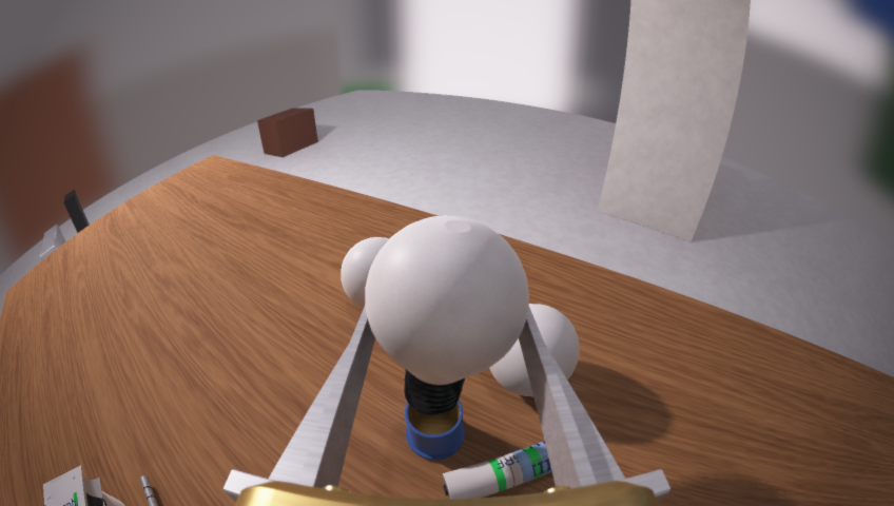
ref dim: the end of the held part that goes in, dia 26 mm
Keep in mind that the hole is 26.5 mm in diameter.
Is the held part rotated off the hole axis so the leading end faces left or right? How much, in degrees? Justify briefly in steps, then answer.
Leading end at [431, 394]
50 mm back along its center line: [444, 316]
If it were straight, that would be at [427, 323]
The difference has a component of 17.6 px right
At about 2.83 px/mm, that's 17.6 / 2.83 = 6.2 mm
Its top leans asin(6.2 / 50) = 7° that way, so its leading end points left
Answer: 7 degrees left
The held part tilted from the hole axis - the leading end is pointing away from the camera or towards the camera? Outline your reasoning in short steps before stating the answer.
If it were straight, the held part would be seen about 29° from end-on
It's seen about 34° from end-on
Its top leans 34 - 29 = 5° away from the camera, so its leading end points towards the camera
Answer: towards
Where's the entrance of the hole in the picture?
[433, 411]
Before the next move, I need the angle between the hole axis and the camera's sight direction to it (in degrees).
26
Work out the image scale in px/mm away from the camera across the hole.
1.7
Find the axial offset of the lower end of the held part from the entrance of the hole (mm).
18.6
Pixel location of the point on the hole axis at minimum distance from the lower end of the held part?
[432, 394]
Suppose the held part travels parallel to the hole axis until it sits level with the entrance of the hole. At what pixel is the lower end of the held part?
[433, 411]
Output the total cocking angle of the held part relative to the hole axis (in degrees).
8
